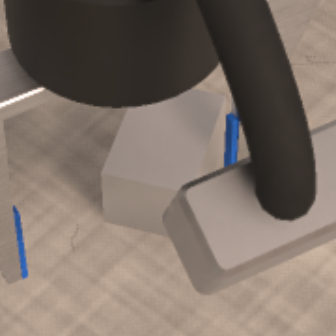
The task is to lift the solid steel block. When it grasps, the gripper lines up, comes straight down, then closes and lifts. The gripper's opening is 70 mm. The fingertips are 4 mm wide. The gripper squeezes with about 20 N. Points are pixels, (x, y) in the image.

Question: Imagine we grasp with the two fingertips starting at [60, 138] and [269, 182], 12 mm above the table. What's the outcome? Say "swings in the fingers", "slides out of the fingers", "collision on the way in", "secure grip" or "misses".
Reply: secure grip
